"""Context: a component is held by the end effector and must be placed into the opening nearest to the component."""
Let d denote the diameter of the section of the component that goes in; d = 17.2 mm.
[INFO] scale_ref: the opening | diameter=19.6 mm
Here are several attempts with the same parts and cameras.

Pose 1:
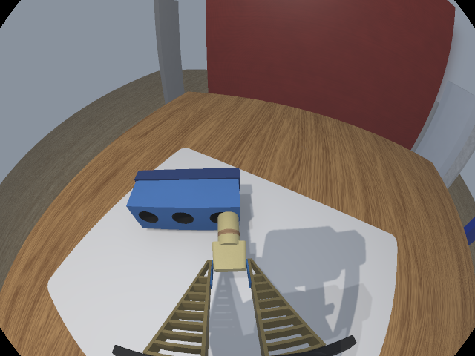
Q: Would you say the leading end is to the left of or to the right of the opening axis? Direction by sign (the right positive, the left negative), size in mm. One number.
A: 6.1

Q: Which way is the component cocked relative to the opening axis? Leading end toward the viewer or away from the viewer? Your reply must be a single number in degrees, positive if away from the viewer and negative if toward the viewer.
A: 0

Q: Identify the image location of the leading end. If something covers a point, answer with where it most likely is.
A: (228, 216)

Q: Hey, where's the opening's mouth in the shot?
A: (221, 218)

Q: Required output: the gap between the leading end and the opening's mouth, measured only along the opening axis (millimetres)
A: 0.8 mm

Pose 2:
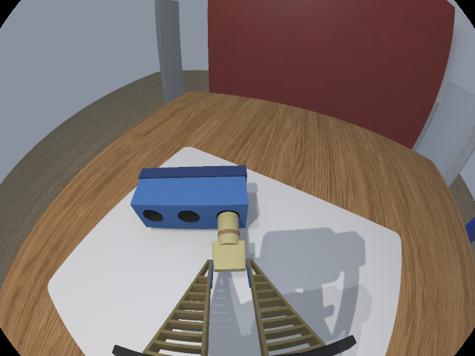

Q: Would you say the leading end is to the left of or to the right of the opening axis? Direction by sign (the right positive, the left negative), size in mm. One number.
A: 0.0

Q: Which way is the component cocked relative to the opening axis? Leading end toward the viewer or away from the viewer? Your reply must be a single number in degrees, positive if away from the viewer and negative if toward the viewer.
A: 0

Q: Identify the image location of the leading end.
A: (228, 217)

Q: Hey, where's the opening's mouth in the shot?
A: (228, 216)

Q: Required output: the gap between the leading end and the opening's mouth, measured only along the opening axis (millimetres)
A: 0.5 mm

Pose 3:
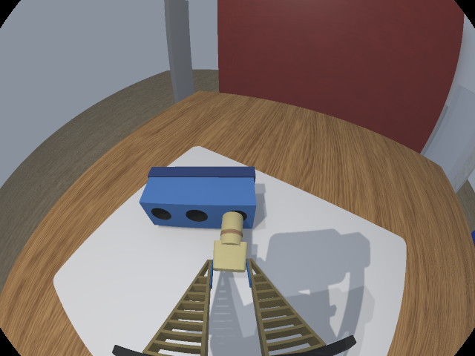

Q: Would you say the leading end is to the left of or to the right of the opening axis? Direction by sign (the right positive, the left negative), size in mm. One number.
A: -2.4

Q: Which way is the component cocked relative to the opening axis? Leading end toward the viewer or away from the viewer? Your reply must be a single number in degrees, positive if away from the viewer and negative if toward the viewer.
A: 0

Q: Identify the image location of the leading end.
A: (232, 216)

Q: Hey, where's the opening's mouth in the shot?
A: (235, 216)

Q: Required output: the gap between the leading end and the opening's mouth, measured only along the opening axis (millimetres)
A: 1.3 mm

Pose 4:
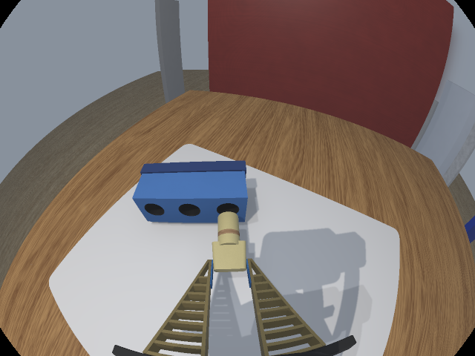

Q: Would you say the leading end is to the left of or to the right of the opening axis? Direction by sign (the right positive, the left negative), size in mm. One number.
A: 0.0

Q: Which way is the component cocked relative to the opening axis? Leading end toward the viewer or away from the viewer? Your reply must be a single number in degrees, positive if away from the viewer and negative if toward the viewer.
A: 0

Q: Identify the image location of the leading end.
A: (228, 217)

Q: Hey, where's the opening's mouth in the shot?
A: (227, 209)

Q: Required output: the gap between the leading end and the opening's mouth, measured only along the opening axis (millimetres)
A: 7.1 mm

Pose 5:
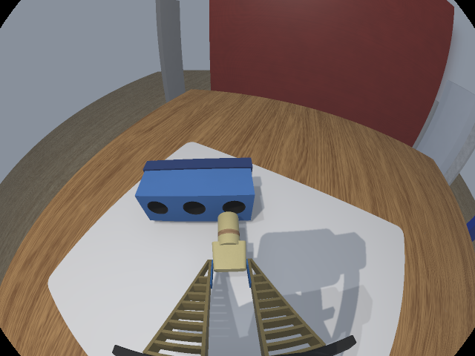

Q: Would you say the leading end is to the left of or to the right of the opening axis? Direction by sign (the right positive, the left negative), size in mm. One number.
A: -5.2

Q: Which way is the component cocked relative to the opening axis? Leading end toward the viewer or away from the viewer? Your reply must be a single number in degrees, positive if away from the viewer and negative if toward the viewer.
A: 0

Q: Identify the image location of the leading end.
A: (228, 217)

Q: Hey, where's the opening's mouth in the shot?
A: (233, 207)

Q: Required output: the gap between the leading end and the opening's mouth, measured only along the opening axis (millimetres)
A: 6.0 mm

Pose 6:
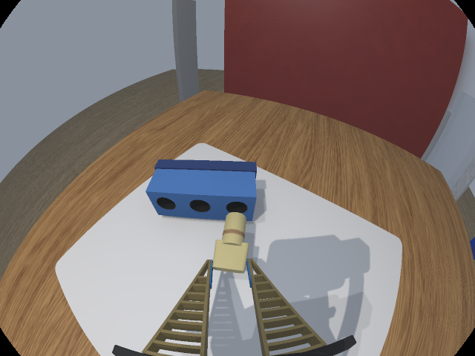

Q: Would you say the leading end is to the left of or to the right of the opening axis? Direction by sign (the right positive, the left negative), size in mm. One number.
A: -0.1

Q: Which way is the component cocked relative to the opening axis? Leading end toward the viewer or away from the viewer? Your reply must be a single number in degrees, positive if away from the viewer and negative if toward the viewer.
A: 0

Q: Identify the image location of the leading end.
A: (236, 217)

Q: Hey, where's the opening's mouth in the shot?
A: (236, 208)

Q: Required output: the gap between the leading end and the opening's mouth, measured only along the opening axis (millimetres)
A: 12.4 mm

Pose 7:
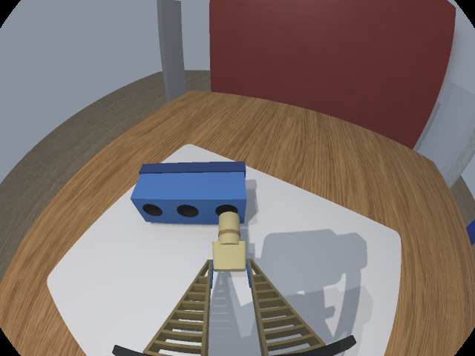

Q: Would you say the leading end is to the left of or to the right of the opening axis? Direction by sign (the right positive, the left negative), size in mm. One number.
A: 2.1

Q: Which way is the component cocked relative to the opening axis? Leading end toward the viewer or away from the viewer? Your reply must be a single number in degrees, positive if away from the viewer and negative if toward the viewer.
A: 0

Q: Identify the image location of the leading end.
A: (229, 217)

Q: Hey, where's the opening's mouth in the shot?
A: (226, 211)

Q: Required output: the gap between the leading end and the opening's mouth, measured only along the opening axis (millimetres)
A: 4.7 mm

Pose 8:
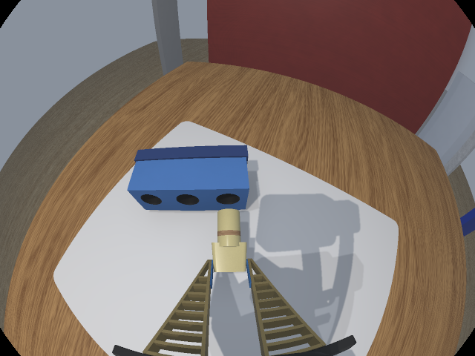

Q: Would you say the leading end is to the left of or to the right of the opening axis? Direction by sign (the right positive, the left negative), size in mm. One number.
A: 0.2

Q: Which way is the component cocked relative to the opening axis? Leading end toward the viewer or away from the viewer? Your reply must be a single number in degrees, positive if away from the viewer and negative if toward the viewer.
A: -8

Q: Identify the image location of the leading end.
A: (228, 211)

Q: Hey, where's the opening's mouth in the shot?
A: (228, 199)

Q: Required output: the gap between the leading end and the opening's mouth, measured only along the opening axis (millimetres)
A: 12.0 mm
